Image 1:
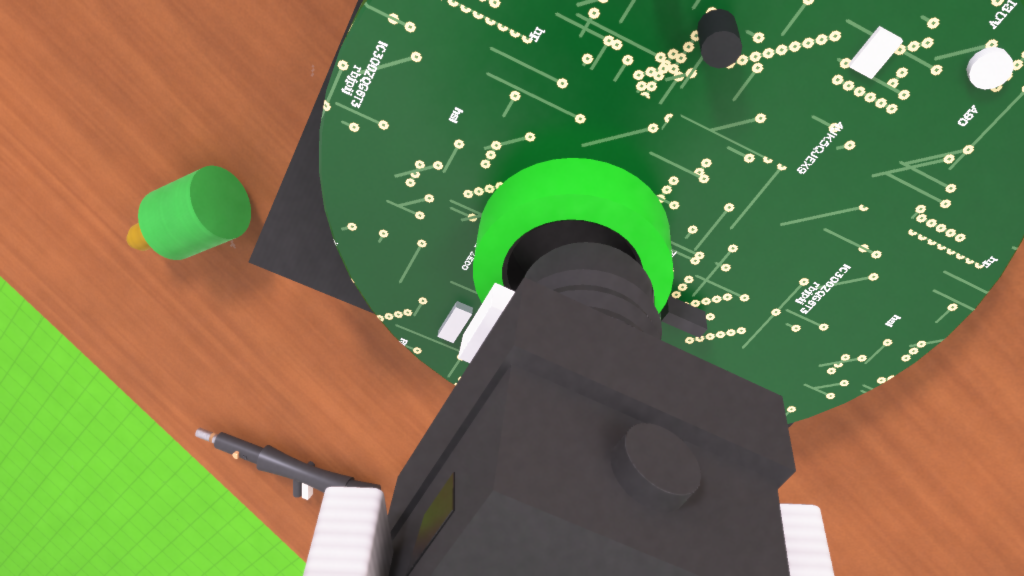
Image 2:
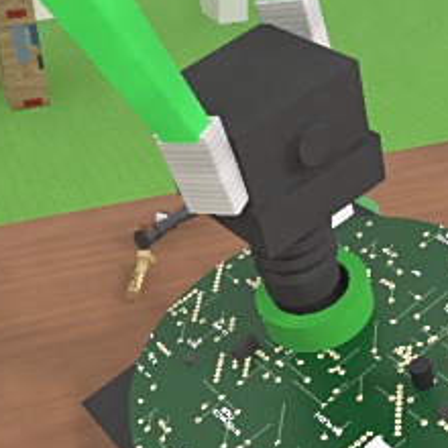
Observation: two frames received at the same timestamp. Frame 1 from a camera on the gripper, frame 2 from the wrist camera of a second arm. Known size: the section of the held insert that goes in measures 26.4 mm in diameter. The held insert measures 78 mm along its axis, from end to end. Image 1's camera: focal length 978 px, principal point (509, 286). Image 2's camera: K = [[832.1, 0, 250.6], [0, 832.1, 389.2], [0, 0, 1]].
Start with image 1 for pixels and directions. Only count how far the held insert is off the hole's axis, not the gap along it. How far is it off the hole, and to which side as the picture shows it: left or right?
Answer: 3.1 mm to the right
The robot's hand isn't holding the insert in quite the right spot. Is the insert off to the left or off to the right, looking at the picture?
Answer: It's off to the right.
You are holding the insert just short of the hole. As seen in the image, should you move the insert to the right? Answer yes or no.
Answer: No
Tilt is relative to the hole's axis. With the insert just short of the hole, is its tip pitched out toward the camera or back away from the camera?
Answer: Back away from the camera
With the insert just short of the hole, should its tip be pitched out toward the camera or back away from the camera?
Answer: Out toward the camera
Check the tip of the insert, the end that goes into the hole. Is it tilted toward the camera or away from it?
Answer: Away from it
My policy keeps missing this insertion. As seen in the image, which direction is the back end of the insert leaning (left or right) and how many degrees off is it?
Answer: Left, 2 degrees
